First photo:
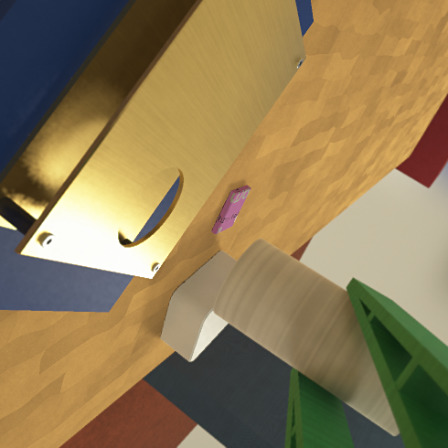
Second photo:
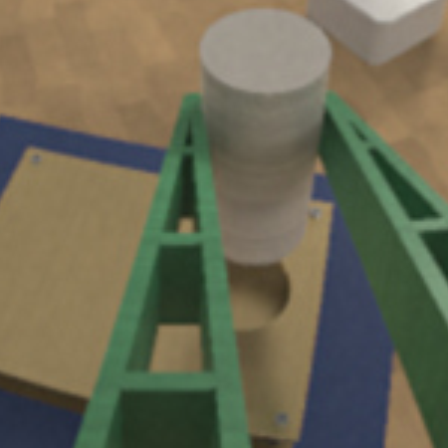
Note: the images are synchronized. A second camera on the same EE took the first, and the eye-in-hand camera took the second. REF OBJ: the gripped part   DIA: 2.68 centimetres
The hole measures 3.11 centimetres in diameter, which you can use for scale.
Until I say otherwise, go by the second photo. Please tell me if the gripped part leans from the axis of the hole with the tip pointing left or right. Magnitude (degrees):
right, 2°
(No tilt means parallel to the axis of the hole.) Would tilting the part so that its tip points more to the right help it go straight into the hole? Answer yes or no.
no
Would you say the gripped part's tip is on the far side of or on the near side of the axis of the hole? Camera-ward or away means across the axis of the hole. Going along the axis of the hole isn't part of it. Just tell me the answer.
near side
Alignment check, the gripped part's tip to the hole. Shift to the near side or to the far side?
far side
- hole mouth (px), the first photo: [152, 208]
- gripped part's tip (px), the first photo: [239, 276]
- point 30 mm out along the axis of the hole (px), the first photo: [224, 259]
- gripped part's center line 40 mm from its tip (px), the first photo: [354, 350]
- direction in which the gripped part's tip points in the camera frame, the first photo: [-0.83, -0.50, 0.26]
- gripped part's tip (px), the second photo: [254, 222]
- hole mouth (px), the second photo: [240, 286]
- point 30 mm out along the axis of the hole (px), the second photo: [248, 231]
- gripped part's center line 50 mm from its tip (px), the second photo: [263, 84]
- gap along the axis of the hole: 37.3 mm
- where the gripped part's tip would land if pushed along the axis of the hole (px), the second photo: [243, 292]
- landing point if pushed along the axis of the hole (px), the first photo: [147, 210]
